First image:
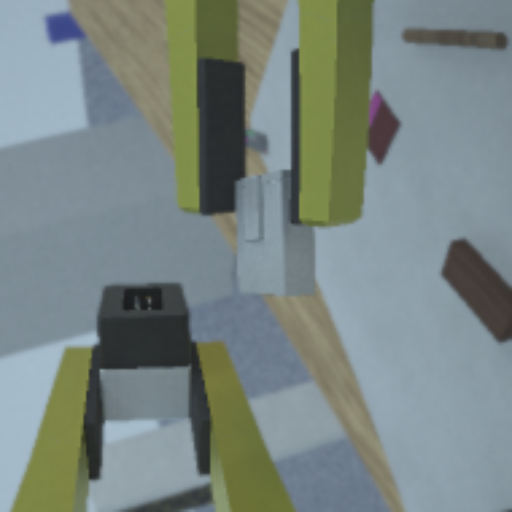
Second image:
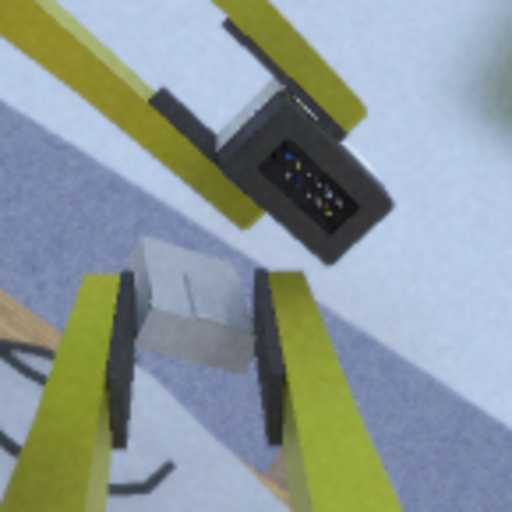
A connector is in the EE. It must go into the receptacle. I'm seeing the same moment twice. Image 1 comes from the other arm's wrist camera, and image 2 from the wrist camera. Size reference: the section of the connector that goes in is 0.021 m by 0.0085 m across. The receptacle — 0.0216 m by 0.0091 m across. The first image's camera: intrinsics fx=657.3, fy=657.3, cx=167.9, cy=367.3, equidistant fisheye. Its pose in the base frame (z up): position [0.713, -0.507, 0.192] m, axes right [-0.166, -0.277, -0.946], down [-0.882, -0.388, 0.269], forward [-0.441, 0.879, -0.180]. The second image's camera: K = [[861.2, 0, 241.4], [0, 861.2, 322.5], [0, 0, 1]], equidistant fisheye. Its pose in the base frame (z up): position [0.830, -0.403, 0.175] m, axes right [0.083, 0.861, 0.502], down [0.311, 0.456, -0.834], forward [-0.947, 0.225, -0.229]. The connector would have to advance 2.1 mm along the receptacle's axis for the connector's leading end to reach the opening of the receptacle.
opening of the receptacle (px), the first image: (142, 298)
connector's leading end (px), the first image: (275, 293)
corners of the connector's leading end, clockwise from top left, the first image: (236, 292), (268, 291), (317, 295), (283, 296)
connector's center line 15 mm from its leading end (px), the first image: (273, 226)
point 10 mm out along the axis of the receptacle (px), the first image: (141, 256)
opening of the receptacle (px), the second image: (309, 187)
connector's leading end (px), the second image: (180, 265)
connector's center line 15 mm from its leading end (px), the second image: (190, 307)
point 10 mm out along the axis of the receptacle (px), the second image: (316, 205)
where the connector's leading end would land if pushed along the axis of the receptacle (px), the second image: (180, 261)
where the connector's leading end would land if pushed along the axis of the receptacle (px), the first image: (274, 303)
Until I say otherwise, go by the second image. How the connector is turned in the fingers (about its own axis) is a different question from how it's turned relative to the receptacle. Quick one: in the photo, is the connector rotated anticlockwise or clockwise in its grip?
It's rotated clockwise in its grip.
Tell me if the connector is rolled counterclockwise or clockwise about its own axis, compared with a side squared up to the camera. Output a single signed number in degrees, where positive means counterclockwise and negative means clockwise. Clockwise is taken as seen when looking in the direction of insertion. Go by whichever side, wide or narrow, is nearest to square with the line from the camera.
-35
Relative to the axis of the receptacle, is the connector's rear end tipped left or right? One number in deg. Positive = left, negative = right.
-6
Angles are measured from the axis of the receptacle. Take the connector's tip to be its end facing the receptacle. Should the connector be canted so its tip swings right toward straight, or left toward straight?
Right
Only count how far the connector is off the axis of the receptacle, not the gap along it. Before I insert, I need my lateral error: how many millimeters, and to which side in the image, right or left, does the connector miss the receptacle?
28.5 mm, left
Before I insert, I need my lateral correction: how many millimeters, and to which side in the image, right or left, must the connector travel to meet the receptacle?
28.5 mm, right
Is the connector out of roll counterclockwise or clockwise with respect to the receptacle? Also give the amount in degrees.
19° counterclockwise
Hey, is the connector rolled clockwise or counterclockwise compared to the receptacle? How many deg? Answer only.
19° counterclockwise
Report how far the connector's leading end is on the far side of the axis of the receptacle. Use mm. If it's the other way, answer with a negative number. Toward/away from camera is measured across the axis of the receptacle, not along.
11.3
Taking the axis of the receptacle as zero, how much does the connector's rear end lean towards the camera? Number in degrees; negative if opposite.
-9
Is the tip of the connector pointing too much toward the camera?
Yes
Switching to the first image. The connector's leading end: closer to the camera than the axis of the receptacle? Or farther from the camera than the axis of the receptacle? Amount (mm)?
5.2 mm closer
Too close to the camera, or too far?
Too close.
